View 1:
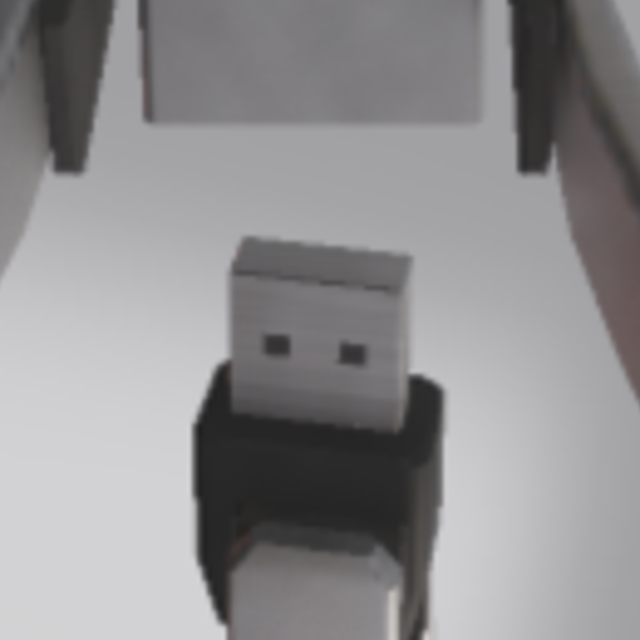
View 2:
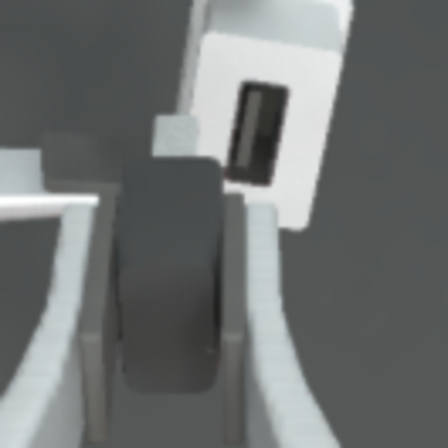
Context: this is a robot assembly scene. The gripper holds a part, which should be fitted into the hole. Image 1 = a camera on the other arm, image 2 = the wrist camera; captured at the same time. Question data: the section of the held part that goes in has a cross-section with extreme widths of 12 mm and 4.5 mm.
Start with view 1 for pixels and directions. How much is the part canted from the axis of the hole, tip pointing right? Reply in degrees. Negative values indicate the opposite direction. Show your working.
Tip at [321, 261]
20 mm back along its center line: [319, 494]
If it were straight, that would be at [325, 501]
The difference has a component of 5.7 px left
At about 14.0 px/mm, that's 5.7 / 14.0 = 0.4 mm
Its rear end leans asin(0.4 / 20) = 1° that way, so its tip points right
So: 1

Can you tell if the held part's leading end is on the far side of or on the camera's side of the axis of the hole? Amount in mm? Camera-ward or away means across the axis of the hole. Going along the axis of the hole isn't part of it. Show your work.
View 1: tip at [321, 261], hole at [317, 71]
View 2: tip at [178, 164], hole at [256, 134]
Let g be the gap along the axis, d the offset away from view 1's camera, and s the offset to the right in view 1
s ≈ 0.0 mm
In view 1 it looks 12.9 mm out along the axis: 0.88 g - 0.47 d = 12.9
In view 2 it looks -8.1 mm across the axis (right is positive): 0.99 d + 0.17 s = -8.1
Solving: g = 10.3 mm, d = -8.2 mm
So: 8.2 mm to the camera's side

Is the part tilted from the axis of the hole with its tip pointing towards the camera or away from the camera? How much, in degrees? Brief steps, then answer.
Tip at [321, 261]
20 mm back along its center line: [319, 494]
If it were straight, that would be at [325, 501]
The difference has a component of 6.7 px away from the camera
At about 8.95 px/mm, that's 6.7 / 8.95 = 0.7 mm
Its rear end leans asin(0.7 / 20) = 2° that way, so its tip points towards the camera
So: 2 degrees towards

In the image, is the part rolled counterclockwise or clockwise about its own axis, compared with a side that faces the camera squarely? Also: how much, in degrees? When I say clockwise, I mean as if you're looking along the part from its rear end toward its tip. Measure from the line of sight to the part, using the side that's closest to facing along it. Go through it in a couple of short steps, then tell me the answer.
Across its tip, its midline runs from [235, 251] to [408, 271]
Square to the camera, that would run from [232, 261] to [409, 261]
So it's rolled about 11° counterclockwise
So: 11 degrees counterclockwise

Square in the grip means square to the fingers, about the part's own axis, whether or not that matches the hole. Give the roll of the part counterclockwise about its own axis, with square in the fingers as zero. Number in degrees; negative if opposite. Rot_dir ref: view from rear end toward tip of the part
0

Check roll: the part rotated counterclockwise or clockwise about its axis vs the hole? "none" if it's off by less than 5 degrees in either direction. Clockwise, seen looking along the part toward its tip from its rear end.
counterclockwise

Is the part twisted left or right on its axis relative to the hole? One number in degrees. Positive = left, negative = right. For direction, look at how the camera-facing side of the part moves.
9
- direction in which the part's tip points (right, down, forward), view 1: [0.02, -0.91, -0.42]
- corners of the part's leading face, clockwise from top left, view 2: [155, 114], [198, 114], [200, 212], [158, 212]
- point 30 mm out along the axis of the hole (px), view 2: [249, 281]
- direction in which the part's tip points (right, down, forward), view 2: [0.00, -0.55, 0.84]
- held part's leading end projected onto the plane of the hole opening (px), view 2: [184, 119]
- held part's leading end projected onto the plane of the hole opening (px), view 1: [318, 129]

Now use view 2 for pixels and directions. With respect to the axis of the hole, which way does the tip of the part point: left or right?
left

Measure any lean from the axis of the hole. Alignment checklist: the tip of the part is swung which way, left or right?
left
